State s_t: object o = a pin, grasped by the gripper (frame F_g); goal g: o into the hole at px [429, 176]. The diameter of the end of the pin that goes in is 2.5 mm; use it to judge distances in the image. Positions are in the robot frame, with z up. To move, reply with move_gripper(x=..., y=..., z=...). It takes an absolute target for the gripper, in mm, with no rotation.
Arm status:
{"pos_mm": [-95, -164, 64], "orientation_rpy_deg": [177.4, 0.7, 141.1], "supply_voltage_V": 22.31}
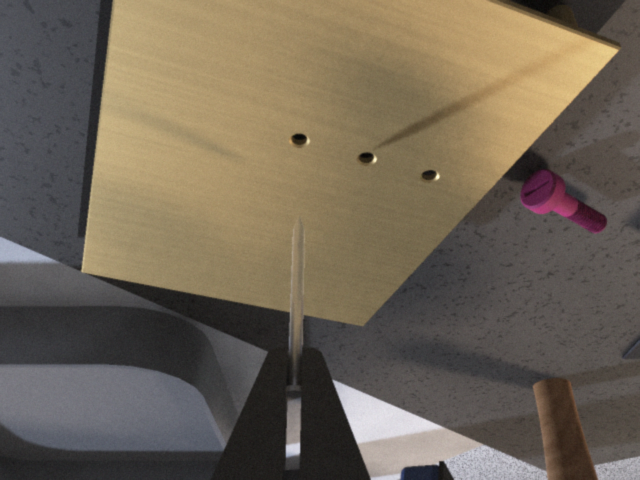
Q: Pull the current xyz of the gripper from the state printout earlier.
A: [-95, -164, 64]

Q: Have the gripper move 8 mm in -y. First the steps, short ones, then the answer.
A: Now at [-95, -164, 64]
Move by [0, -8, 0]
x: -95 + 0 = -95
y: -164 - 8 = -172
z: 64 + 0 = 64
Final answer: move_gripper(x=-95, y=-172, z=64)

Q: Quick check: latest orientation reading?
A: [177.4, 0.7, 141.1]

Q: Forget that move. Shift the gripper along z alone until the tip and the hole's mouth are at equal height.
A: move_gripper(x=-95, y=-164, z=55)
